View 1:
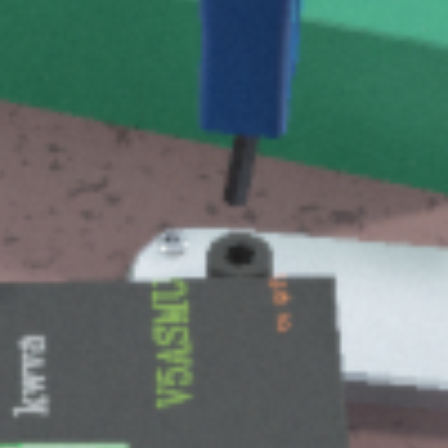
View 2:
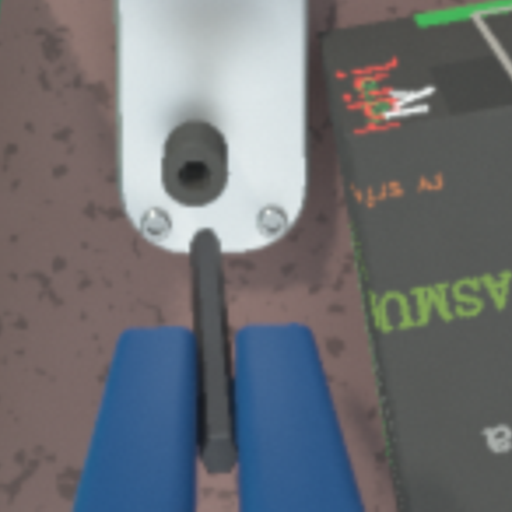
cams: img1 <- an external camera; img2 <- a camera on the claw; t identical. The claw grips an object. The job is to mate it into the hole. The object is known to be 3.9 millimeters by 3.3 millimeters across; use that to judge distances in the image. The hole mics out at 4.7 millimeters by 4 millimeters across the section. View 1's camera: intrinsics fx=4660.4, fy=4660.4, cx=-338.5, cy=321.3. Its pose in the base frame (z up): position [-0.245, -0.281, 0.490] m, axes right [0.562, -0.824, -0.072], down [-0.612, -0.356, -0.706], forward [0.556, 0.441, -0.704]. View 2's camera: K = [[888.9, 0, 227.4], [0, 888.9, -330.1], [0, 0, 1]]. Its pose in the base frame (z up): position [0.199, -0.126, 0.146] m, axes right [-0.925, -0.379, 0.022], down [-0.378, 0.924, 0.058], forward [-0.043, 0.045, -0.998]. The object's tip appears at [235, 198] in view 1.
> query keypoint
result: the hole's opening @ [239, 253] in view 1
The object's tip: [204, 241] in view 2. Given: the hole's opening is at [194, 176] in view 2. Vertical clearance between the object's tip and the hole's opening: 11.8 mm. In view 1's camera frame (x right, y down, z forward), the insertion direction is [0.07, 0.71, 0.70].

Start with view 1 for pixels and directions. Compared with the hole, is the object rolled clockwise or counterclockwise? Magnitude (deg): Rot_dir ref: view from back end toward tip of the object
Unclear from this view: somewhere between 6 deg clockwise and 25 deg counterclockwise. A closer look or another angle would help.

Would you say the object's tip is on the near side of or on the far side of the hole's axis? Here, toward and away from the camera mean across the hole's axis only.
Near side

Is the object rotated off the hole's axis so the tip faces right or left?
Left

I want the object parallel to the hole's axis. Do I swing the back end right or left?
Left

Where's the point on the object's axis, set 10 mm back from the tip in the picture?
[244, 149]

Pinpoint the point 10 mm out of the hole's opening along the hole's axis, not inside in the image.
[240, 201]

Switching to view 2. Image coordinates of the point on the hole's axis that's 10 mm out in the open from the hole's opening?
[193, 226]

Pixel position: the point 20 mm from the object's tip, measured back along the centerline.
[212, 355]

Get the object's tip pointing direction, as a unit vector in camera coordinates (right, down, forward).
[-0.07, 0.06, 1.00]

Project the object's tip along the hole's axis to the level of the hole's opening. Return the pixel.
[205, 181]

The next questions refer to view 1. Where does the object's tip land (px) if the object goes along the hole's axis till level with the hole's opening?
[233, 259]
